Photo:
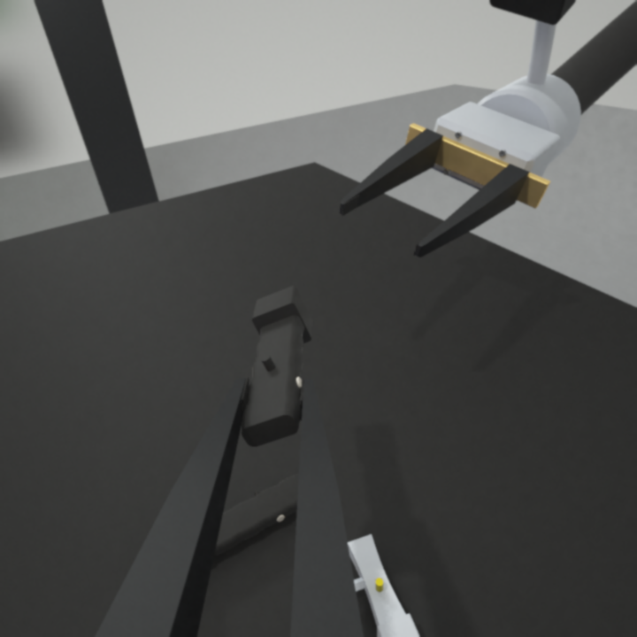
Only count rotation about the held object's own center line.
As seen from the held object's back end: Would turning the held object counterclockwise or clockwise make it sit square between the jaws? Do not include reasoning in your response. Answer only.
Clockwise
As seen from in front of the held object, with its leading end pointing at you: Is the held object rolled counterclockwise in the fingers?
No
